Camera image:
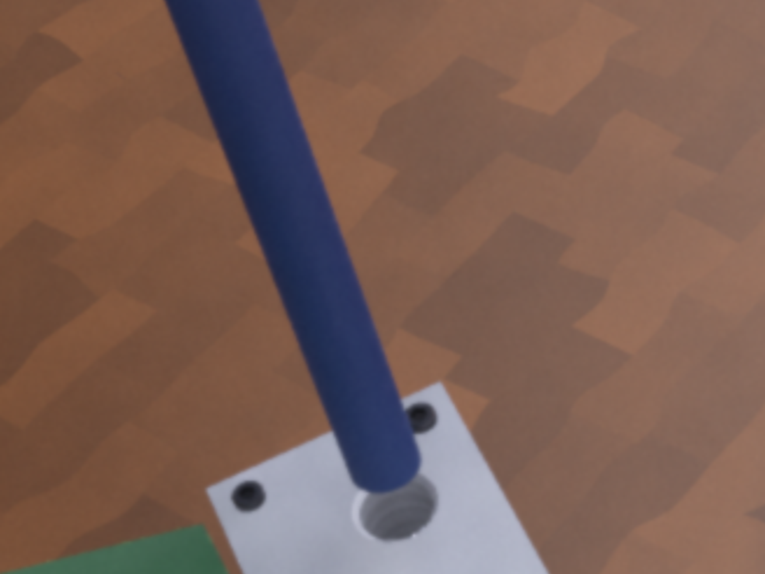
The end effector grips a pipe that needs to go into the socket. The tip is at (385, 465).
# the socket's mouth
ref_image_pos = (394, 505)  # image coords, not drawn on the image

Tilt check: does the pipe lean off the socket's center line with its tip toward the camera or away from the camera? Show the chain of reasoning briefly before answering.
Tip at (385, 465)
50 mm back along its center line: (294, 222)
If it were straight, that would be at (297, 240)
The difference has a component of 18.4 px away from the camera
At about 5.24 px/mm, that's 18.4 / 5.24 = 3.5 mm
Its back end leans asin(3.5 / 50) = 4° that way, so its tip points toward the camera
Answer: toward

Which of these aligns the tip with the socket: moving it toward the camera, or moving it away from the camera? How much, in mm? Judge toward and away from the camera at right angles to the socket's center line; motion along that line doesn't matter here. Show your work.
Tip at (385, 465), socket at (394, 505)
Gap along the axis ≈ 7.0 mm
Pushed straight in, it lands at (396, 493)
Its miss has a component of 11.2 px away from the camera
Scale that way ≈ 5.22 px/mm
Offset = 11.2 / 5.22 = 2.1 mm
Answer: toward, 2.1 mm

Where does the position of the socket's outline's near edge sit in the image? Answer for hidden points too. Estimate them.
(405, 533)

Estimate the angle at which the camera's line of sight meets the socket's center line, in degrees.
39 degrees
